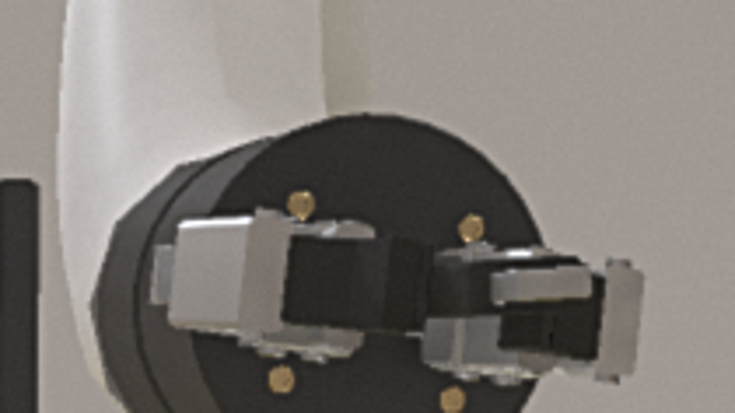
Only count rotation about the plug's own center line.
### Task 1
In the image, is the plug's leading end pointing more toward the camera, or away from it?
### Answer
Toward

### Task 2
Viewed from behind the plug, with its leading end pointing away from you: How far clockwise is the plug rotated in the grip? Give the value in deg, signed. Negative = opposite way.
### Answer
11
